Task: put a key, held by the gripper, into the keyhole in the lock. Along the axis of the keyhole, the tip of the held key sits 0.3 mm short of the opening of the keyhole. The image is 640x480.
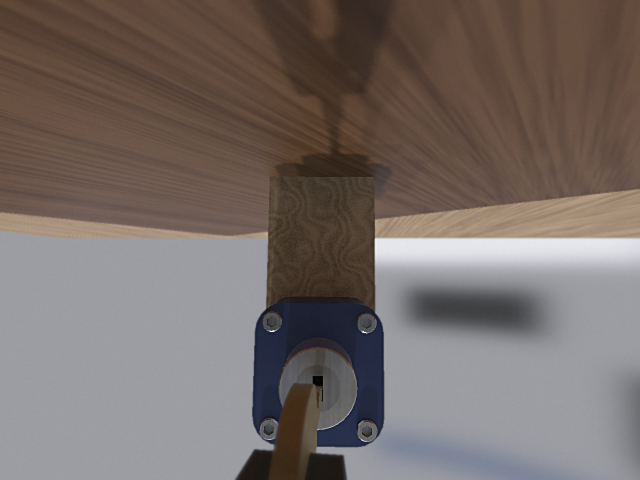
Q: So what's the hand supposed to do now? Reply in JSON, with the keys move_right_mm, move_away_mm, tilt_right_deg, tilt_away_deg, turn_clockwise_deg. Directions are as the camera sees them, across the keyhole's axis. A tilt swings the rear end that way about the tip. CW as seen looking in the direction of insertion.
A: {"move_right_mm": 0.0, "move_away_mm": -0.1, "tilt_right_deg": 4, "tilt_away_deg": -2, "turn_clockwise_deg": 0}
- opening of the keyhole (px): [317, 388]
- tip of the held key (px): [317, 389]
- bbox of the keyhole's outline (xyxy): [312, 375, 323, 401]
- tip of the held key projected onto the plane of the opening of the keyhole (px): [317, 388]
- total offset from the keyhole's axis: 0 mm
